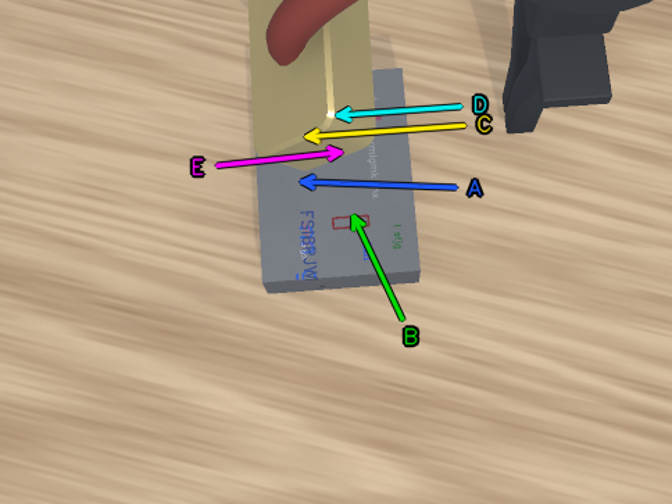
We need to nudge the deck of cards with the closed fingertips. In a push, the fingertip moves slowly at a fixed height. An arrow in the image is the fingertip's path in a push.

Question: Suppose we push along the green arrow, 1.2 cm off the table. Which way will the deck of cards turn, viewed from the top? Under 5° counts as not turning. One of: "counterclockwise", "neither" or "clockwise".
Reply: neither
